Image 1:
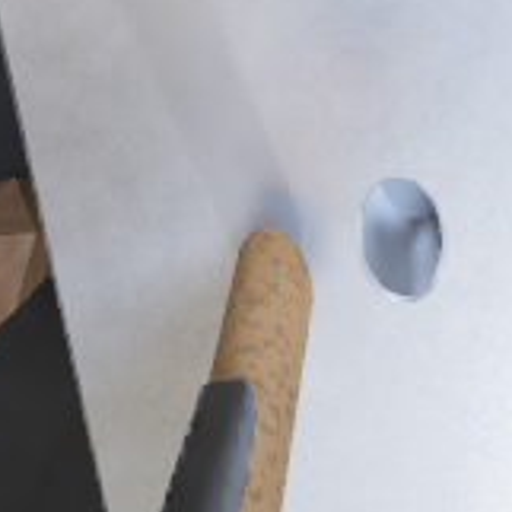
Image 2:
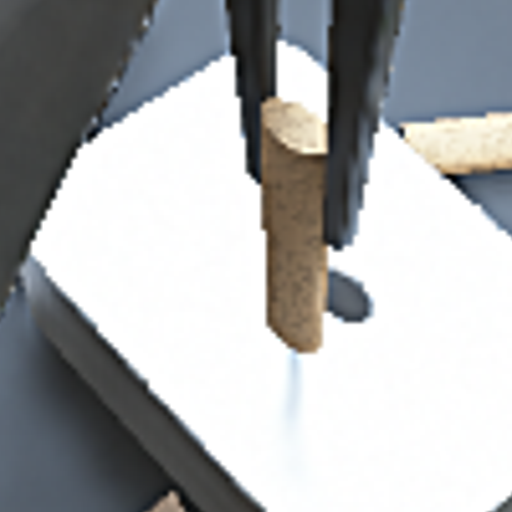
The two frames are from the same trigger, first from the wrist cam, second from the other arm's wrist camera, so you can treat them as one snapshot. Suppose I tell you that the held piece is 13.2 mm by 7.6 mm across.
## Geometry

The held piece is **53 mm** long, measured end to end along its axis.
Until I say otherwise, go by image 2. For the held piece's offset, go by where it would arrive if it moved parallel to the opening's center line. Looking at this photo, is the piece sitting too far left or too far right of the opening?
It's sitting too far left.
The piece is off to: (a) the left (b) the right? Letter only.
a
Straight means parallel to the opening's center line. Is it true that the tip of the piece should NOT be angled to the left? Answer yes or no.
yes
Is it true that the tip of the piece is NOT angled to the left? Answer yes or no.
no
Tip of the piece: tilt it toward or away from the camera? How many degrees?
Away, 2°
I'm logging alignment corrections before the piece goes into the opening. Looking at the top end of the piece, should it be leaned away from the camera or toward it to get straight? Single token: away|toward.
toward
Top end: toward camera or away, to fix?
toward
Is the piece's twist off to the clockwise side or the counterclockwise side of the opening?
counterclockwise
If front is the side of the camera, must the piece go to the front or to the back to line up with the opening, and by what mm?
To the back, 9 mm.
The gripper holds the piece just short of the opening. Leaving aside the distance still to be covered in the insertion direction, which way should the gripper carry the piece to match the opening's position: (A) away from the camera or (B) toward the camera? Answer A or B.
A
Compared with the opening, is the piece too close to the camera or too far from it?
Too close
